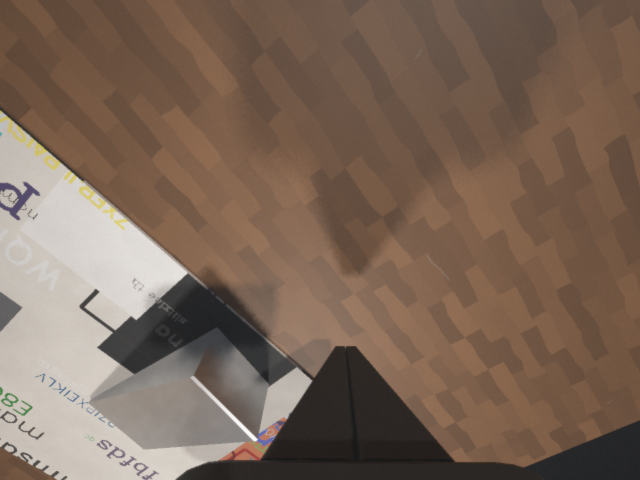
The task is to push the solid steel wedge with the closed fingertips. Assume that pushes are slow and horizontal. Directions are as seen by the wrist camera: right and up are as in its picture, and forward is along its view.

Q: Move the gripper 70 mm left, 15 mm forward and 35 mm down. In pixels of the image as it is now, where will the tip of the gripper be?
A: (214, 411)

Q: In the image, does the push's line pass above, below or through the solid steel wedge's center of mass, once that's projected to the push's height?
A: Through it

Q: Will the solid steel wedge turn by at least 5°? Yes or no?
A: No

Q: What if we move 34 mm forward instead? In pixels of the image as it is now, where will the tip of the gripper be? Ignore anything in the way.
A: (340, 337)
